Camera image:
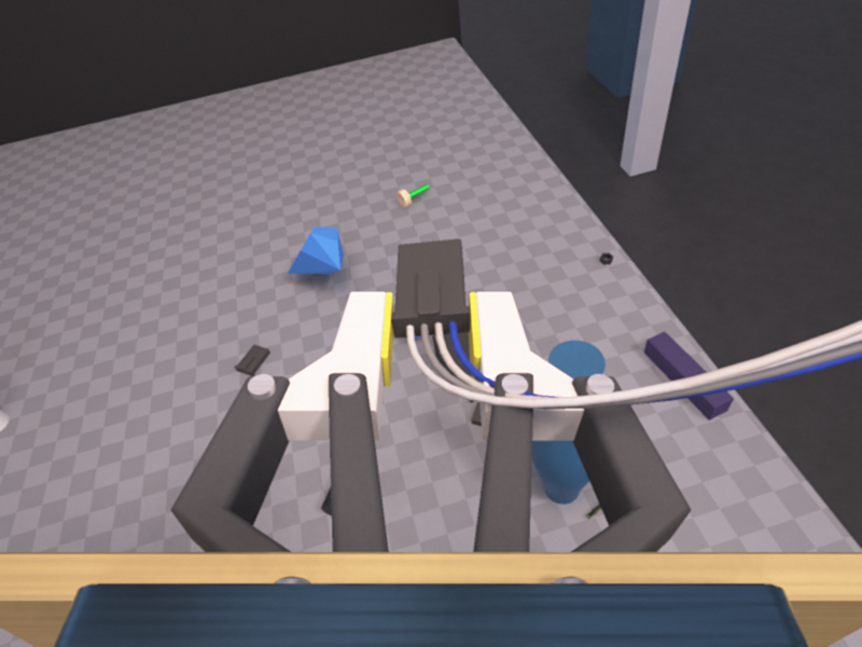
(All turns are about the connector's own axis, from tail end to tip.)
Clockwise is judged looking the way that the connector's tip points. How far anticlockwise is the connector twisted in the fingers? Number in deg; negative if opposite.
7
